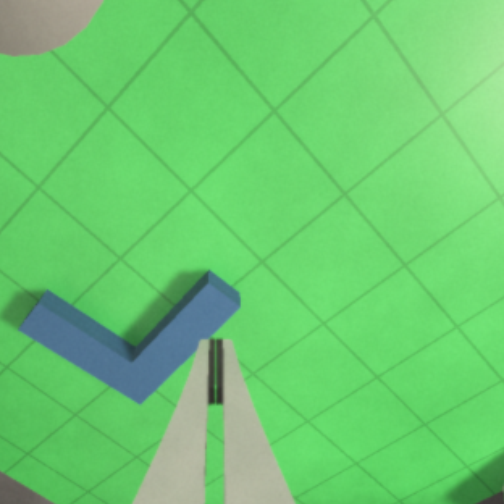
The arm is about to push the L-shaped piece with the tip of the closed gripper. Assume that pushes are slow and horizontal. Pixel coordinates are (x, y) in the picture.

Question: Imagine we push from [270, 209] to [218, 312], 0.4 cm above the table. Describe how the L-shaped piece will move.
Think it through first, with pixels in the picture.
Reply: In the picture, it goes mostly down.
The center of mass is at [135, 340].
The push's line passes right of the center of mass.
Pushing down, right of the center of mass, turns it clockwise.
Answer: It slides, and turns clockwise by about 10° (seen from above).
